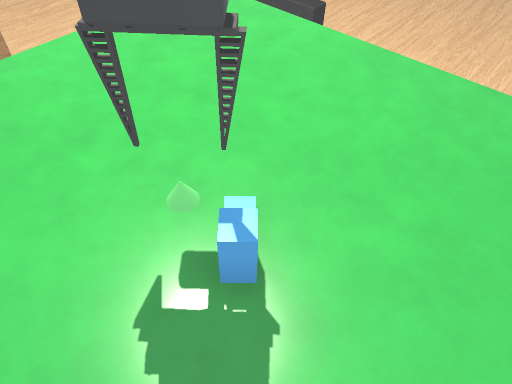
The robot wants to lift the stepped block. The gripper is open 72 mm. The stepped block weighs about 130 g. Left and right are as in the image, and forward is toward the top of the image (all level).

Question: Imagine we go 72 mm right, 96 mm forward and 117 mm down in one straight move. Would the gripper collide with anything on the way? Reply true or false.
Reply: false
